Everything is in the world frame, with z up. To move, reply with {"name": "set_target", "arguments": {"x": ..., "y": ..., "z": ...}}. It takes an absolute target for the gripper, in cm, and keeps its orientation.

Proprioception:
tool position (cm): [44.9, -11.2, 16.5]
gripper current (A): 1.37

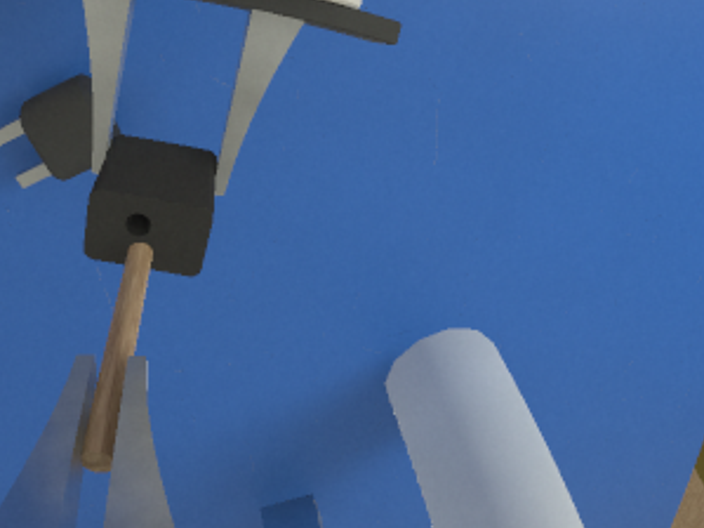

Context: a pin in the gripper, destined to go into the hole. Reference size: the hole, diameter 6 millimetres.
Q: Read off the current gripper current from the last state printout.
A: 1.37 A
